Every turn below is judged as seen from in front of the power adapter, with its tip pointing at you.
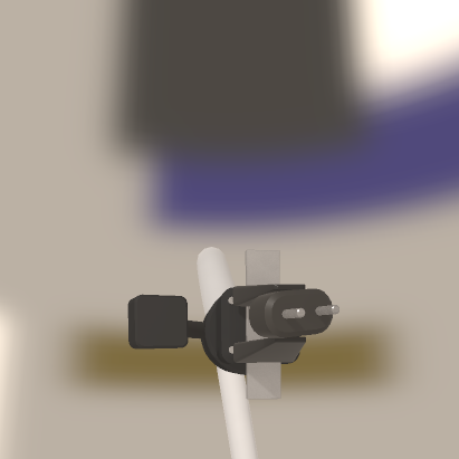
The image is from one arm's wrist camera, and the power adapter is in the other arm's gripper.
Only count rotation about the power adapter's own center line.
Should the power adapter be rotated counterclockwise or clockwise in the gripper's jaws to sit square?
Clockwise
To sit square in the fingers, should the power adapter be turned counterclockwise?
No
